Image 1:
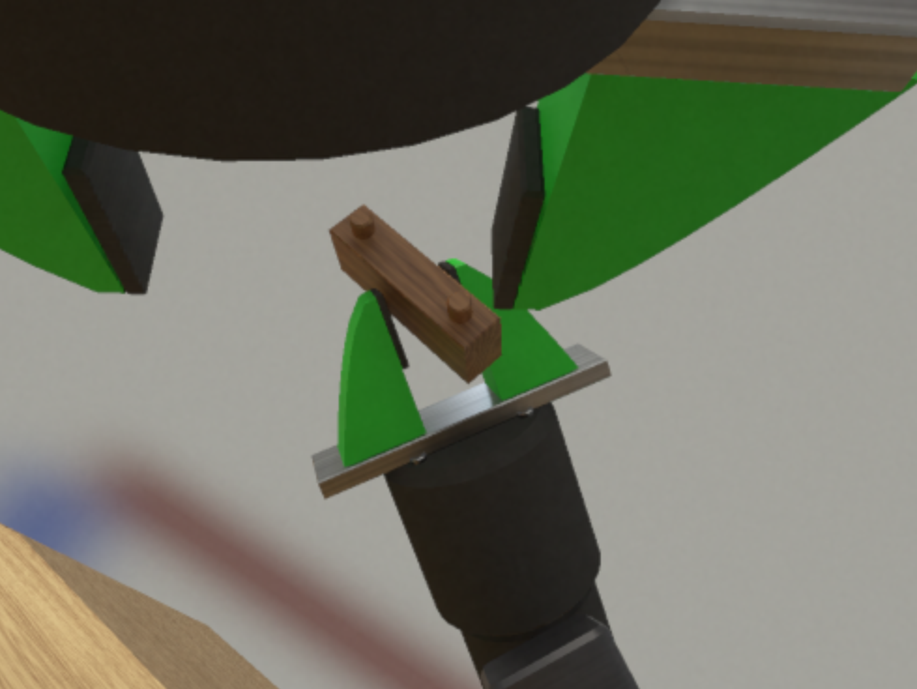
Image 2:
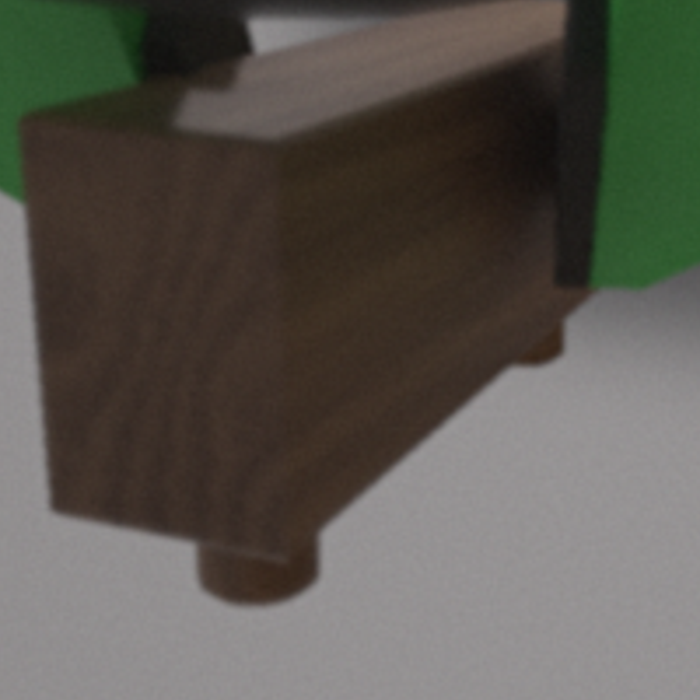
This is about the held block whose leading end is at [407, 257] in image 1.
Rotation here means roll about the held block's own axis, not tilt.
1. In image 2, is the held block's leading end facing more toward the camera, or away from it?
away
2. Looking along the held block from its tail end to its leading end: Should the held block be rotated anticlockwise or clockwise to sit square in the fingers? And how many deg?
anticlockwise, 19.8 degrees
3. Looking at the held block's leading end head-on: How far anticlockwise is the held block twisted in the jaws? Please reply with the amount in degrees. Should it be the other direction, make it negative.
19.8
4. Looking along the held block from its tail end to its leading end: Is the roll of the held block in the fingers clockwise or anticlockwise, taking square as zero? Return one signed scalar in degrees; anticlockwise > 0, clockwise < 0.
-19.8
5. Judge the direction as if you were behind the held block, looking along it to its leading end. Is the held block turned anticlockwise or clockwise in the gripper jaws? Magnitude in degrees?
clockwise, 19.8 degrees
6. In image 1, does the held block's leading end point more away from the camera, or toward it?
toward
